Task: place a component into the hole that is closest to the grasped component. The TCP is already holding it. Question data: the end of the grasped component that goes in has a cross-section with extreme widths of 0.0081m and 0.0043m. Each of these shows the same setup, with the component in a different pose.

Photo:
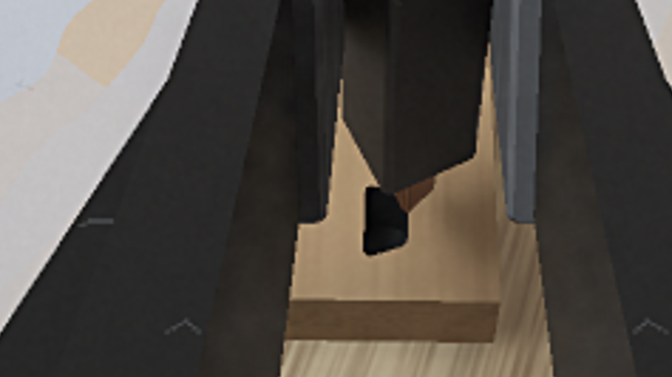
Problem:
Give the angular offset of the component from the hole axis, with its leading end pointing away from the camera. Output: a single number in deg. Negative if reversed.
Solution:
0
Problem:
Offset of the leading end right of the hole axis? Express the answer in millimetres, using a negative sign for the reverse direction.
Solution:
2.0
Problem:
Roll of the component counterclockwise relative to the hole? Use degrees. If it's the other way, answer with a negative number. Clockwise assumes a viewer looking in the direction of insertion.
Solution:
27
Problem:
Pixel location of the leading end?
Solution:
(406, 175)

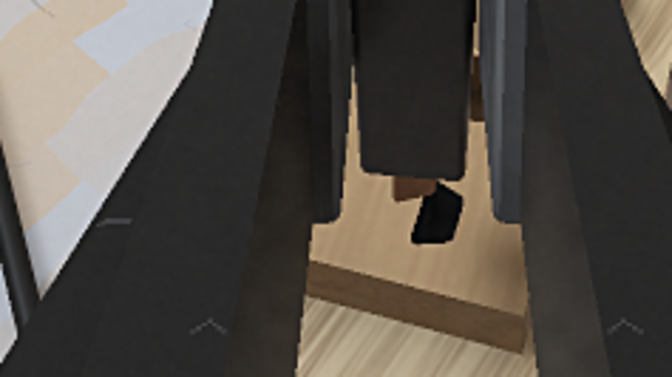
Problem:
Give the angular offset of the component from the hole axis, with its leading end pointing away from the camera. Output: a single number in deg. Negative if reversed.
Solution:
1
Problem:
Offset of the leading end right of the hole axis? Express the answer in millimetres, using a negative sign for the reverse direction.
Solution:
-2.2
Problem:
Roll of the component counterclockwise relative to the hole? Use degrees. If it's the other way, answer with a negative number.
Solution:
11
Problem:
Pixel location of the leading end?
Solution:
(416, 170)

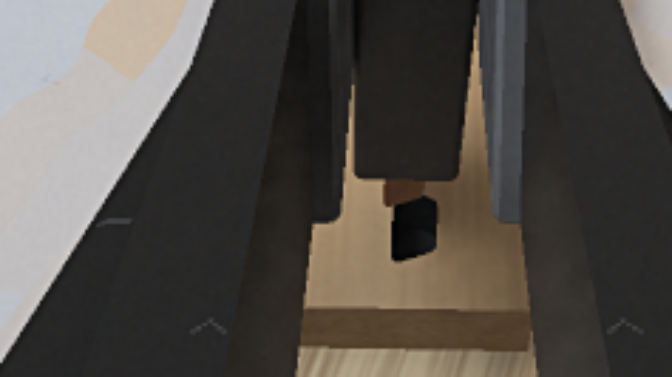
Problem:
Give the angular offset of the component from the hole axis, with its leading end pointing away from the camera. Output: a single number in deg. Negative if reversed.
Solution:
-1
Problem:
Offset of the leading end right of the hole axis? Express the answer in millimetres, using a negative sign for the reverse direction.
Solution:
-1.1
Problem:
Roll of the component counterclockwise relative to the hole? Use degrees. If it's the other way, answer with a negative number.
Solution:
1
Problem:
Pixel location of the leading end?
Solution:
(404, 174)

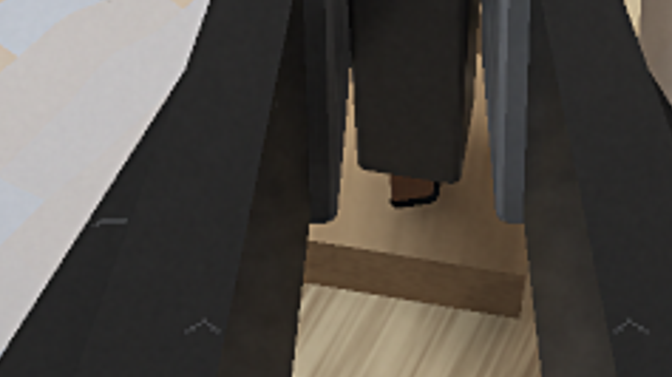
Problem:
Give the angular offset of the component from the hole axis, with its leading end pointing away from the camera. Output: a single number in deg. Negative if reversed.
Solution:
0
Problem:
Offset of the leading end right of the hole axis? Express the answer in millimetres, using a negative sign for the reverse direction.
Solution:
-0.2
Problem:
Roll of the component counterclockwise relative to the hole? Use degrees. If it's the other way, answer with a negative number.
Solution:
0
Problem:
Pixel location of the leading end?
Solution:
(416, 170)

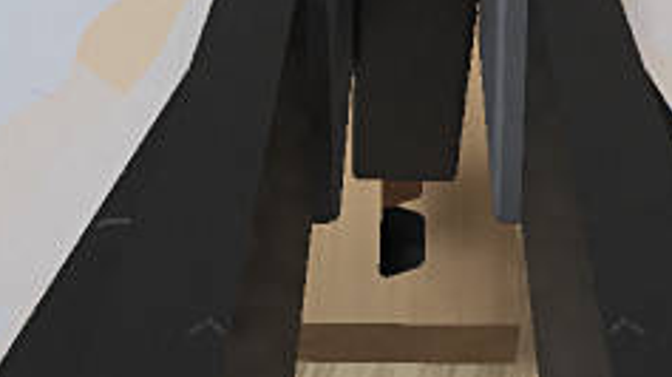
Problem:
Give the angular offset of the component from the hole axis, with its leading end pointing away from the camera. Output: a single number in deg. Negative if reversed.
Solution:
-1
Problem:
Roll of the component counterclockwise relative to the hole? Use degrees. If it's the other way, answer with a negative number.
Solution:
1
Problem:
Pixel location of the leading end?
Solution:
(401, 175)

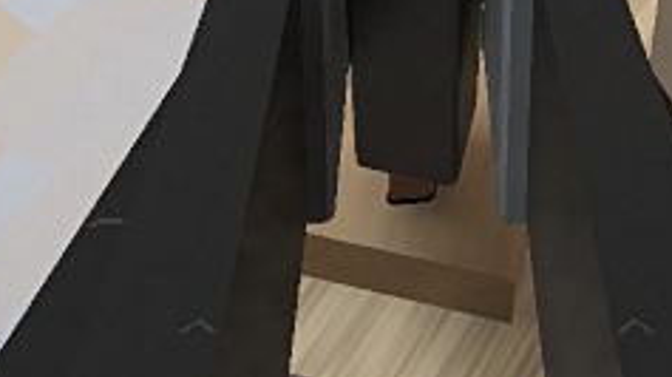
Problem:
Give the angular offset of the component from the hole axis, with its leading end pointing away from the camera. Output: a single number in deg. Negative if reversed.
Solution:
0
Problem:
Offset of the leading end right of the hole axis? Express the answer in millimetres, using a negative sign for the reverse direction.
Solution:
0.0
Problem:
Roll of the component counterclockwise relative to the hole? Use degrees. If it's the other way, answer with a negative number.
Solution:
0
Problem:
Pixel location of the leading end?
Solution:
(417, 170)

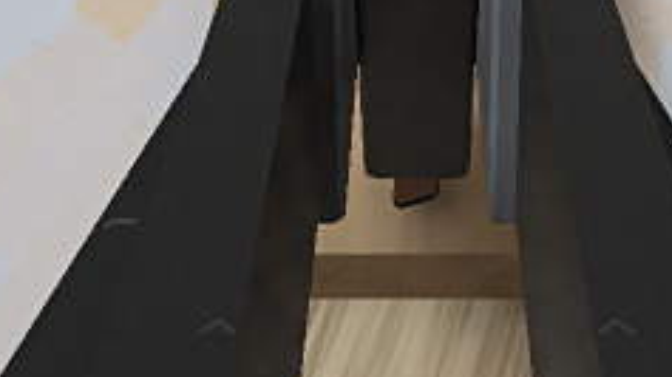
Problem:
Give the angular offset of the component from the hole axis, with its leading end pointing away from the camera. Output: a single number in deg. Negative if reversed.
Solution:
0
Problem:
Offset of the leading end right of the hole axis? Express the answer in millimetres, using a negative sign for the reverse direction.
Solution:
0.0
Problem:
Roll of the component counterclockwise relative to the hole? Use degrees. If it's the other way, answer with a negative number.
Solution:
0
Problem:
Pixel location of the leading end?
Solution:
(416, 170)
